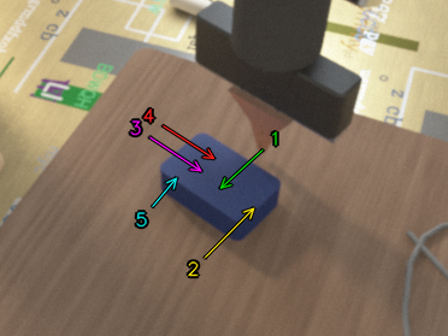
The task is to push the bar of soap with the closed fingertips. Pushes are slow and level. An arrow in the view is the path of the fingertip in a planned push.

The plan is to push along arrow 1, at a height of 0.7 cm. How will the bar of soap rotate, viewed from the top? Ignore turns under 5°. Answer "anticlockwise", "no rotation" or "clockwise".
no rotation
